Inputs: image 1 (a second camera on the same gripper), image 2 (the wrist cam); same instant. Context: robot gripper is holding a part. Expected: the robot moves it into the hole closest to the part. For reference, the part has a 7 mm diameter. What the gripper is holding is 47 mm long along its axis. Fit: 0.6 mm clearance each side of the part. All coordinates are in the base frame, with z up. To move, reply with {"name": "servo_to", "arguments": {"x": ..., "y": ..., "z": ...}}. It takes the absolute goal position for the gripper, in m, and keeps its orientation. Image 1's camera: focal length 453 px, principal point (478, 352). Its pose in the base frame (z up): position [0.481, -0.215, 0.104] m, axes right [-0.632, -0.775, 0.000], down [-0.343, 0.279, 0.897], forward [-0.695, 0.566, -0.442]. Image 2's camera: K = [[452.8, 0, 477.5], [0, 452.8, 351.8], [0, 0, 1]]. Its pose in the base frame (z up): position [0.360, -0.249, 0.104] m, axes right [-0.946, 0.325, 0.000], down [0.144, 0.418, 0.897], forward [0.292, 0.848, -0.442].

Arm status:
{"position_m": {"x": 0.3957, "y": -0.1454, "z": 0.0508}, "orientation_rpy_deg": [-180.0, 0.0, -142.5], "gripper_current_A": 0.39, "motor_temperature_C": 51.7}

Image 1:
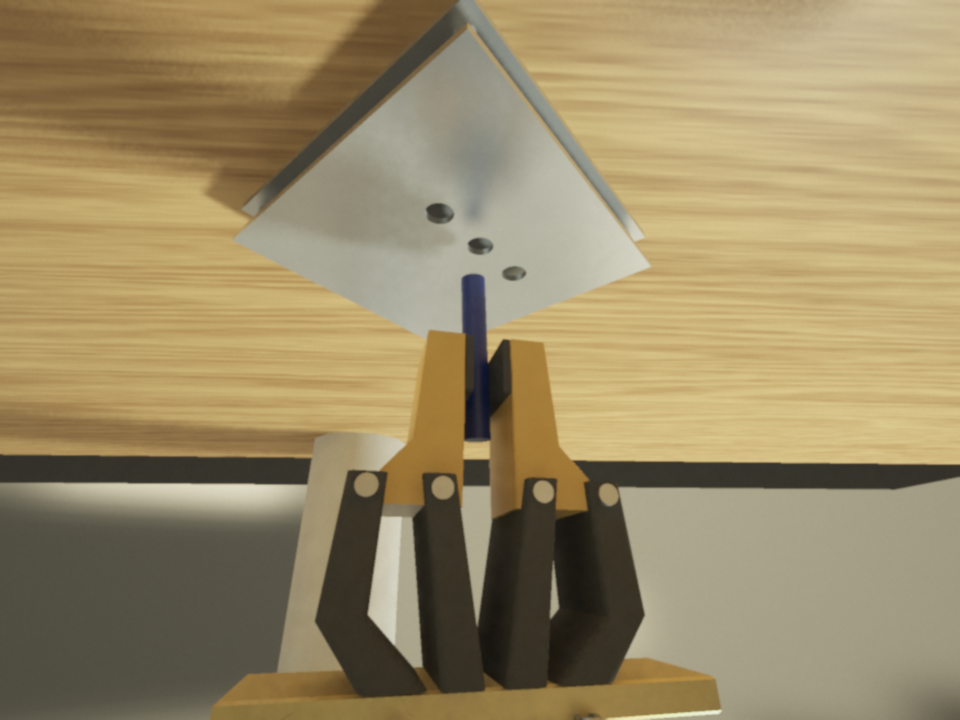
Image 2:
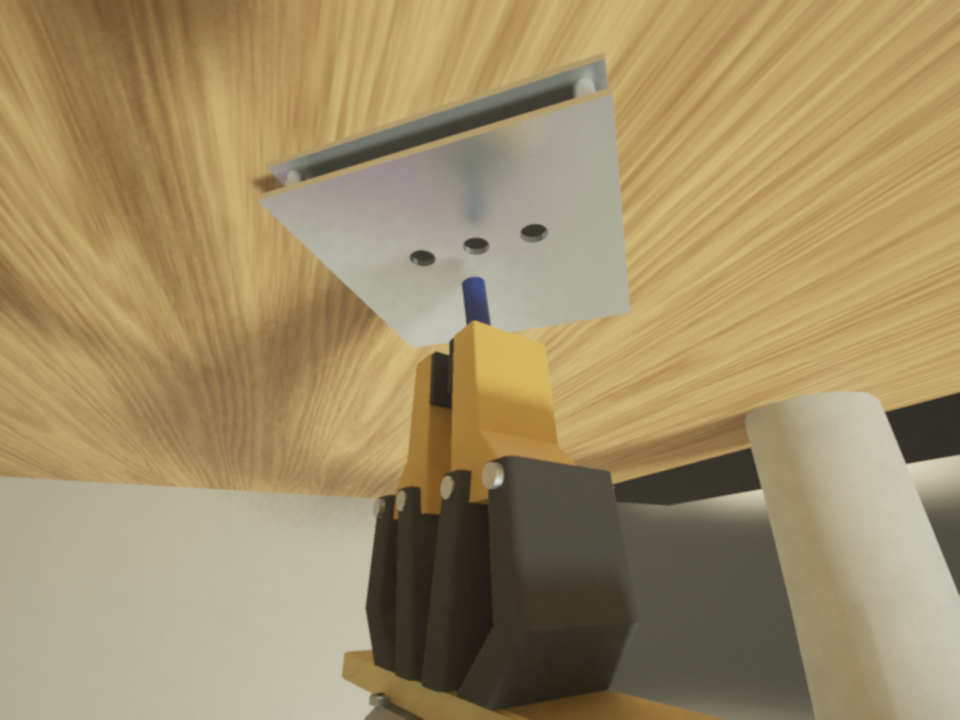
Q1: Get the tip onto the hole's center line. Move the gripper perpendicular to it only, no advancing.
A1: {"name": "servo_to", "arguments": {"x": 0.3943, "y": -0.1469, "z": 0.0508}}
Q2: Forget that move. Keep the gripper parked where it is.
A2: {"name": "servo_to", "arguments": {"x": 0.3957, "y": -0.1454, "z": 0.0508}}
